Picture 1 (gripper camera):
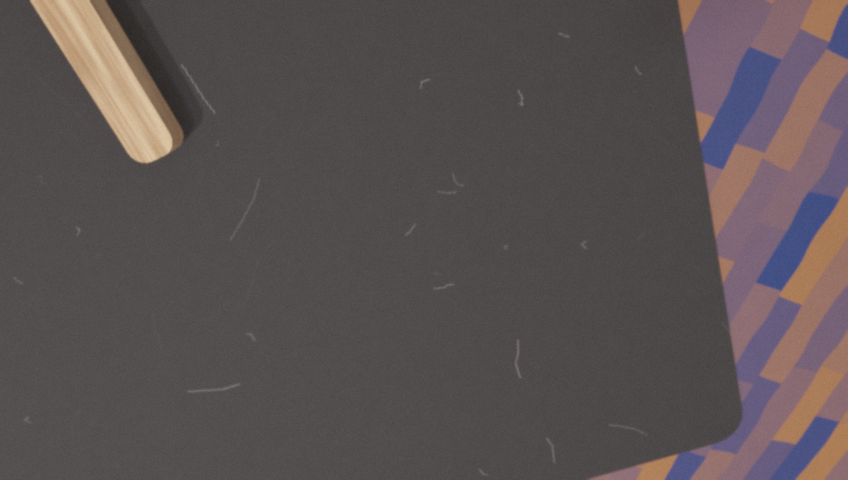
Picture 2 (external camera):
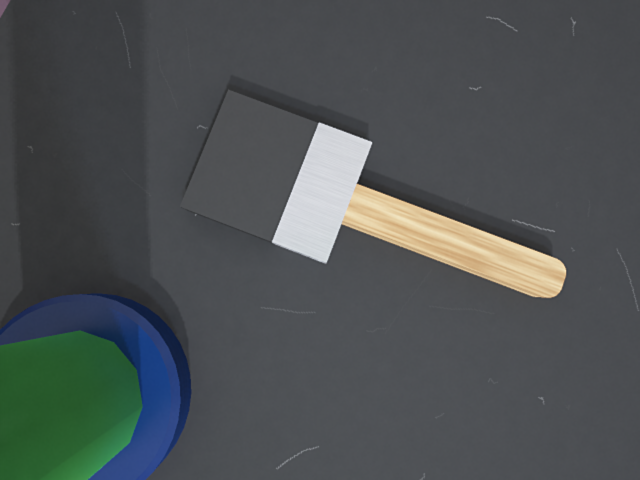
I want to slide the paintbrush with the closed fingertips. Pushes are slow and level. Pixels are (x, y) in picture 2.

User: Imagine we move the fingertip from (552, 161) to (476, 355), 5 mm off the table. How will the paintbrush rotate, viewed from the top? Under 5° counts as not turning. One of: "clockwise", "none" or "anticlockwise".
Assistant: clockwise
